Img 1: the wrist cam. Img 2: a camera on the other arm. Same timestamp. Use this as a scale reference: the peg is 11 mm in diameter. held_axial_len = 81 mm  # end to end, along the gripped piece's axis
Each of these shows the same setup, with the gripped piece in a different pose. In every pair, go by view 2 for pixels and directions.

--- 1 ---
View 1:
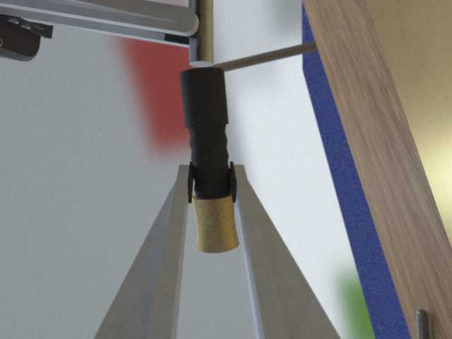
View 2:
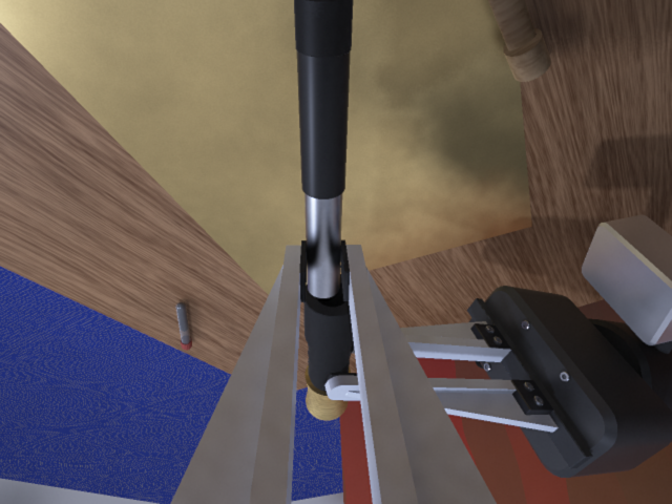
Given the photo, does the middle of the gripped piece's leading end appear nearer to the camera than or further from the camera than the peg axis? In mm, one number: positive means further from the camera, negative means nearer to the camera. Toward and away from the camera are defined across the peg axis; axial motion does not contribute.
1.0
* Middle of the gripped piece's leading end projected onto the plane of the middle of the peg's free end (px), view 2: (332, 284)
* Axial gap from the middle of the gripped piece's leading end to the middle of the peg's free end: 4.4 mm

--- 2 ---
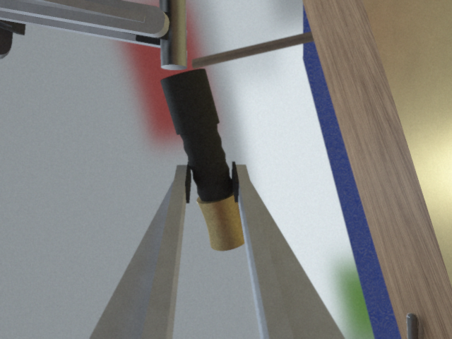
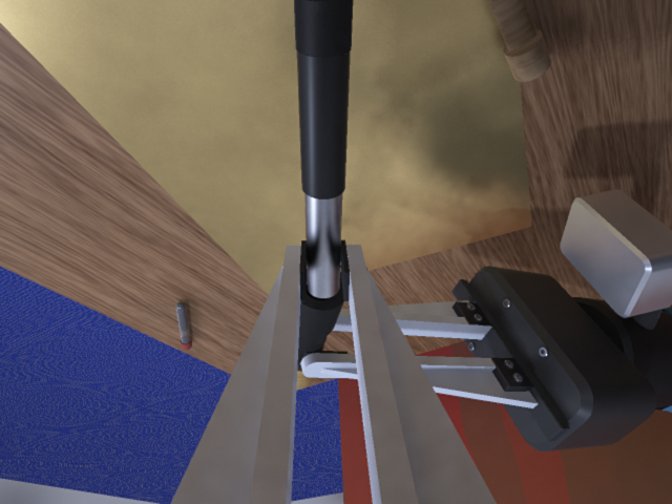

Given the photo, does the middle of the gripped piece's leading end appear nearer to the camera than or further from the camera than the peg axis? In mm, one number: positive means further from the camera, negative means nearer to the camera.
3.3
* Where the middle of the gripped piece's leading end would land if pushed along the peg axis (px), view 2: (319, 279)
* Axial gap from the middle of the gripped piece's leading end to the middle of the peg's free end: 2.9 mm

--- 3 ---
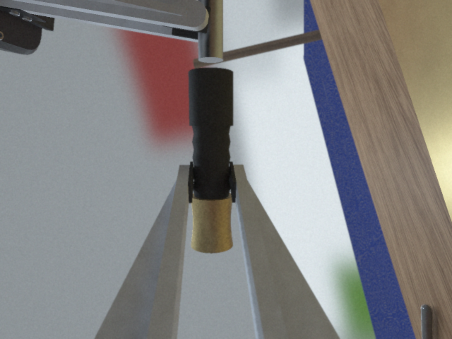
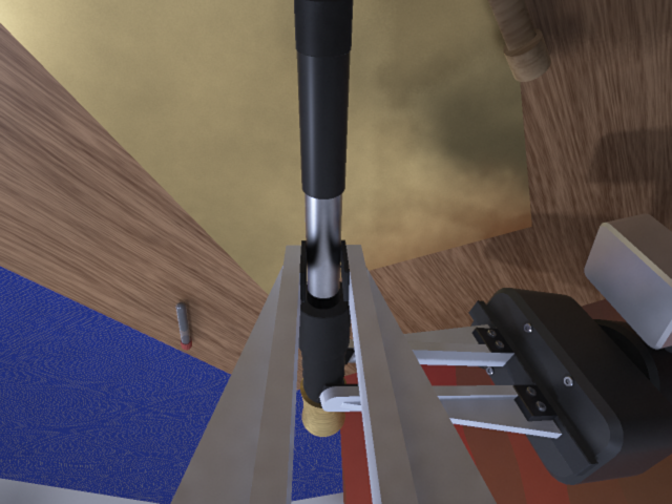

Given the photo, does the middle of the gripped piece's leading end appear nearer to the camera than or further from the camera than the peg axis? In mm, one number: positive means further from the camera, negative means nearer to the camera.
0.0
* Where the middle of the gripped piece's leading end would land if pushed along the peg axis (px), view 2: (323, 286)
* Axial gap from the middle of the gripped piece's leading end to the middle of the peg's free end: 5.0 mm

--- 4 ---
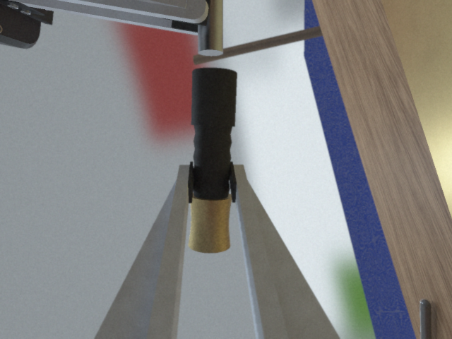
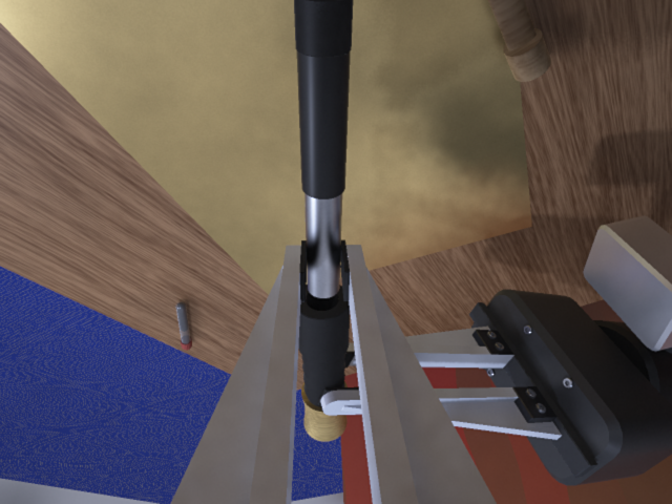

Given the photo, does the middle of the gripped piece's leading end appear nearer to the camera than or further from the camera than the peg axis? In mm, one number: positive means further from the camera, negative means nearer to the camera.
1.8
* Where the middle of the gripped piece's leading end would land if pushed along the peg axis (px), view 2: (322, 282)
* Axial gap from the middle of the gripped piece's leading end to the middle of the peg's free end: 8.0 mm

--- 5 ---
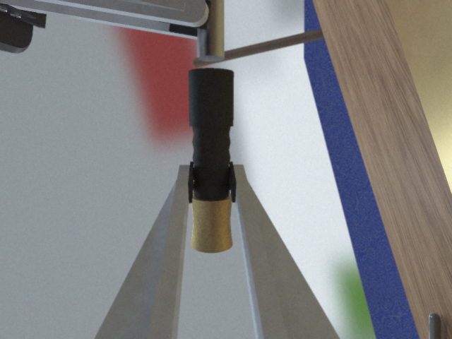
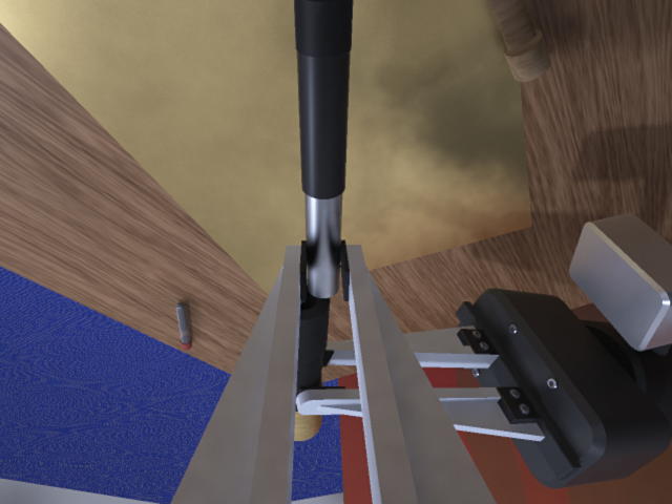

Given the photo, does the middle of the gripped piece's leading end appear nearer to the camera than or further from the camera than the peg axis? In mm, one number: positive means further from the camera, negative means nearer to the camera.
-1.4
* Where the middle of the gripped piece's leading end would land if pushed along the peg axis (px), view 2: (300, 290)
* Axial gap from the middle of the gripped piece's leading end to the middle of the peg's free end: 3.7 mm
